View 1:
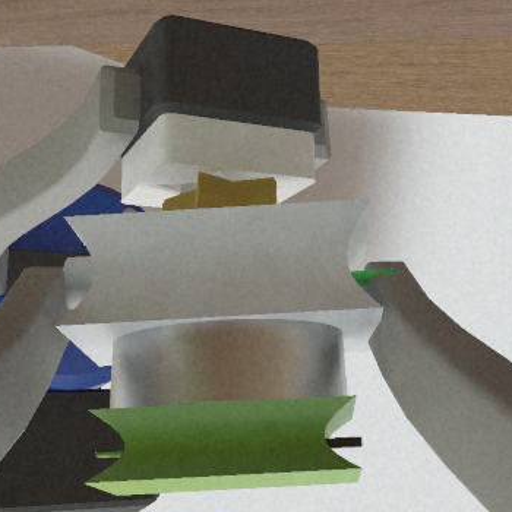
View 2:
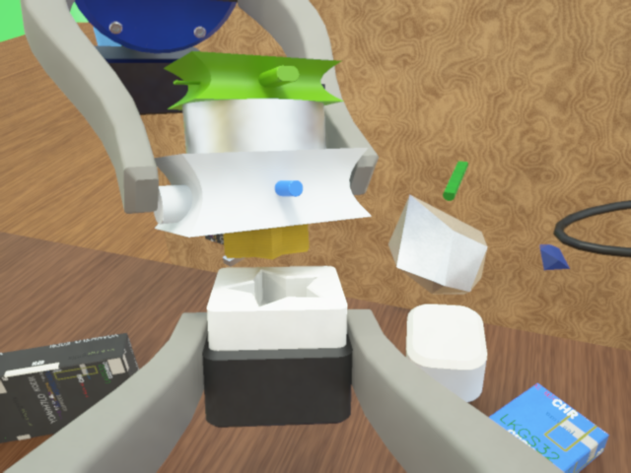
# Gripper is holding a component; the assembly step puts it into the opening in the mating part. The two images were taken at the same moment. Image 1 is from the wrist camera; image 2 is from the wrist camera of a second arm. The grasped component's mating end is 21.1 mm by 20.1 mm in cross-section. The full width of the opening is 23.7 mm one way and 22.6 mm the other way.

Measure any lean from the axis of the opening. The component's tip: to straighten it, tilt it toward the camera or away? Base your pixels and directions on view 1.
Toward, by 8.8°.

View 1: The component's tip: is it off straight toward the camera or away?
Away, by 8.8°.

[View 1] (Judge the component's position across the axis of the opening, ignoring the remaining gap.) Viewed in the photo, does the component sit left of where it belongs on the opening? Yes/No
No

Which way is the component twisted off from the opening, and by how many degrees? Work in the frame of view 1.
Counterclockwise, 27.7°

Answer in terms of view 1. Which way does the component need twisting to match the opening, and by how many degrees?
Clockwise, 27.7°

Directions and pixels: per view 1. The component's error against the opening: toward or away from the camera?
Toward

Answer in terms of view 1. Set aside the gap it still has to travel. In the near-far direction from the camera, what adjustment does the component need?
Move it farther from the camera.
